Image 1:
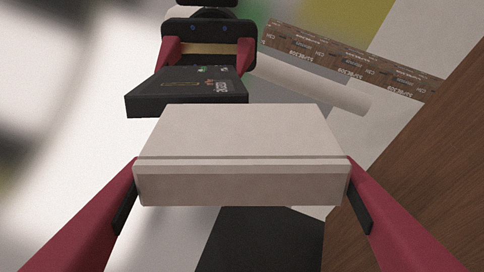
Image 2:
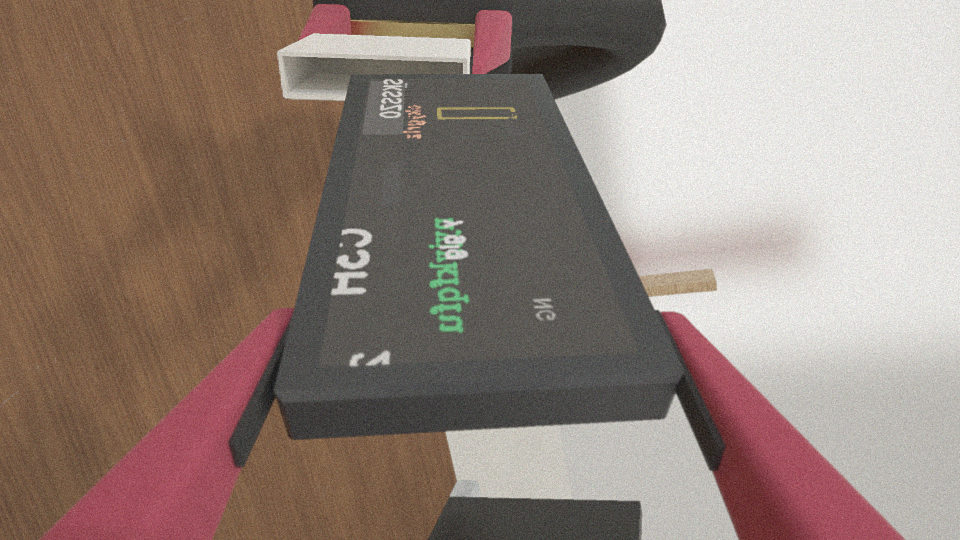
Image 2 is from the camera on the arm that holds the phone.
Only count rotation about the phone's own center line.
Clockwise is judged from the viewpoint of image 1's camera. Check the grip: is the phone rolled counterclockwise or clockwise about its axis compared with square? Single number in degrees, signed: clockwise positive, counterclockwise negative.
-1.4
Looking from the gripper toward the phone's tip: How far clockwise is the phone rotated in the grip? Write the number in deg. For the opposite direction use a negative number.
1.4
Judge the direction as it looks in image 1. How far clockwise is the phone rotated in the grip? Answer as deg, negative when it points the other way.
-1.4
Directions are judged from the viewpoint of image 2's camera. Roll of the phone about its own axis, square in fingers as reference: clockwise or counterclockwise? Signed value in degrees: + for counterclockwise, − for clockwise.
-1.4
